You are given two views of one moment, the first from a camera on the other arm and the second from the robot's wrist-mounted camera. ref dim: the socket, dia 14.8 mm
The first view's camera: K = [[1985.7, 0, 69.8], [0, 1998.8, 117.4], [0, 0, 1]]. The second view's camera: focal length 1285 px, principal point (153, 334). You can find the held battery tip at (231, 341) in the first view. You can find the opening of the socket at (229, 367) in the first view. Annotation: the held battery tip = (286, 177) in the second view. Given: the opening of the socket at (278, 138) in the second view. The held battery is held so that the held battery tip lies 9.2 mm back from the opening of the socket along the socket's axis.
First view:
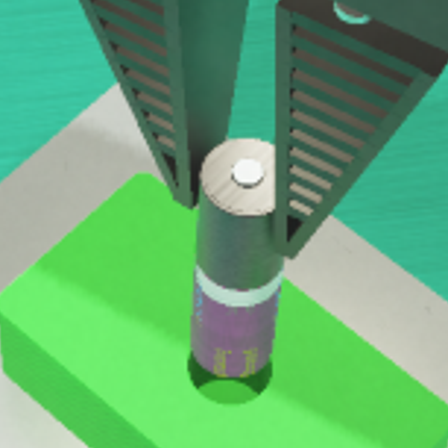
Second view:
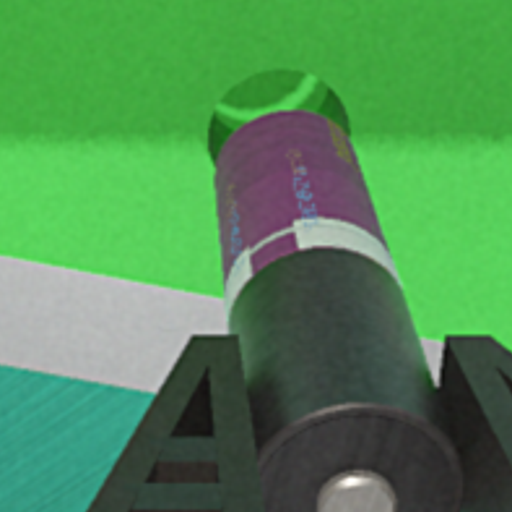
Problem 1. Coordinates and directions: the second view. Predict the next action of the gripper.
It's lined up and straight, so push it straight in.
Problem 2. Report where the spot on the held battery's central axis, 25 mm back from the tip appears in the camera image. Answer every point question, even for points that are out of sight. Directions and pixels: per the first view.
(239, 264)
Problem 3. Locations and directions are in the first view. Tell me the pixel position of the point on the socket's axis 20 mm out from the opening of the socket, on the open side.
(235, 308)
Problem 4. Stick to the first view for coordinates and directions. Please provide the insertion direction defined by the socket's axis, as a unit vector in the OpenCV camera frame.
[0.02, 0.59, 0.81]
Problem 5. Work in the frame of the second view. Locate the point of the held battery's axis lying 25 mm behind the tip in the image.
(313, 304)
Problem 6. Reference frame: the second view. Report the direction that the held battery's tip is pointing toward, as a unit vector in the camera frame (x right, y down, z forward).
[0.00, -0.52, 0.86]
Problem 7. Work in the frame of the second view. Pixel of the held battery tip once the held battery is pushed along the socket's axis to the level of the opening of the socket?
(278, 140)
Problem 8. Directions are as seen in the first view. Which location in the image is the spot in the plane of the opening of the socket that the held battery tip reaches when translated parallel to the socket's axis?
(229, 368)
